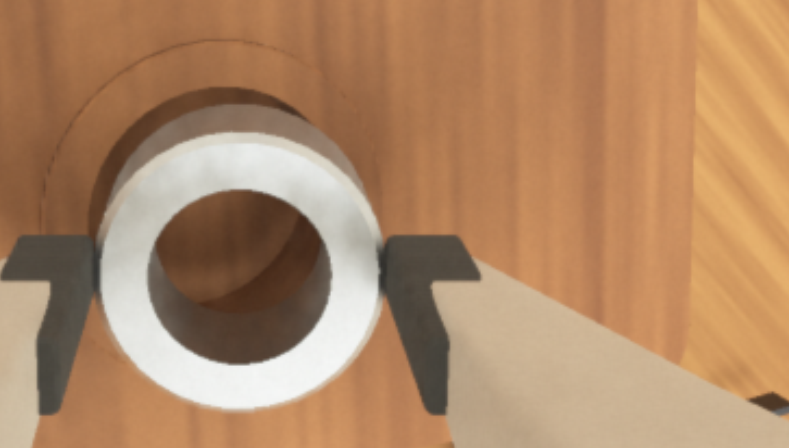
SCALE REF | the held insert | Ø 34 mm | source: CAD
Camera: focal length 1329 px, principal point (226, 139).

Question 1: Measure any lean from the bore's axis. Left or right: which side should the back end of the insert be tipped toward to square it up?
Right
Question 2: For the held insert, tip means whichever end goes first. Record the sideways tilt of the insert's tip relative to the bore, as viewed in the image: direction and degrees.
Right, 16°
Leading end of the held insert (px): (238, 234)
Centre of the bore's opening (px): (218, 216)
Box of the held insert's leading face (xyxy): [104, 104, 371, 359]
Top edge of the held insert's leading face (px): (238, 103)
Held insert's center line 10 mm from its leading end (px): (238, 259)
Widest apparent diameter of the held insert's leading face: 267 px
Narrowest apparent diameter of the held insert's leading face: 254 px
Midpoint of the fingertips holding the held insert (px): (239, 265)
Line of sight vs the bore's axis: 23°
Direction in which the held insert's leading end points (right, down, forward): [0.00, -0.22, 0.97]
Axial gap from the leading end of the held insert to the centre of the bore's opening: 8 mm
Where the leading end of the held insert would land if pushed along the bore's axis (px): (220, 217)
